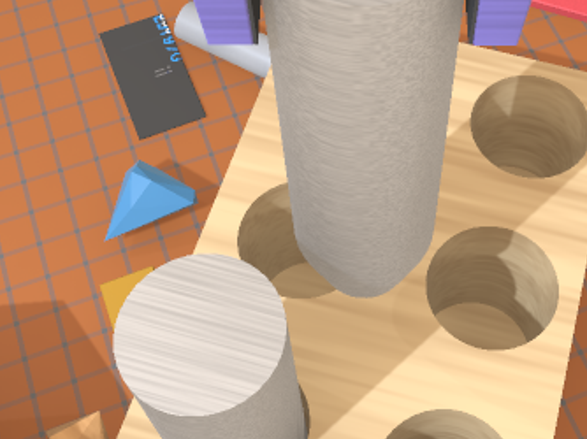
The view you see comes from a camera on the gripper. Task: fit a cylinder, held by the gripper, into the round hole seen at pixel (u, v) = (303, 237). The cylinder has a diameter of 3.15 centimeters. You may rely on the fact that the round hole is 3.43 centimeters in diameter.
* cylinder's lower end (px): [364, 257]
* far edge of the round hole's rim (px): [300, 180]
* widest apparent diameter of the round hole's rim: 132 px
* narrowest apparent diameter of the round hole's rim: 117 px
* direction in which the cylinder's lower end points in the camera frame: [-0.04, 0.51, 0.86]
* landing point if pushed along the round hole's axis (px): [364, 285]

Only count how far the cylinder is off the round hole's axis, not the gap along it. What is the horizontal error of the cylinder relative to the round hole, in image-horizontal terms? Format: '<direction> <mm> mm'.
right 14.9 mm

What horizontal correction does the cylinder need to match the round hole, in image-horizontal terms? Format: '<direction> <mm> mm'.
left 14.9 mm

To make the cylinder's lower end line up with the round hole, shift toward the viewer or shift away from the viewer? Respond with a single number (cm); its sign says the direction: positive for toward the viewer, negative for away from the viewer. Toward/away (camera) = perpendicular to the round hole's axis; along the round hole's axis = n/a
-1.48

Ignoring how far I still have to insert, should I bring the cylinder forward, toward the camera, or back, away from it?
I should bring it back.
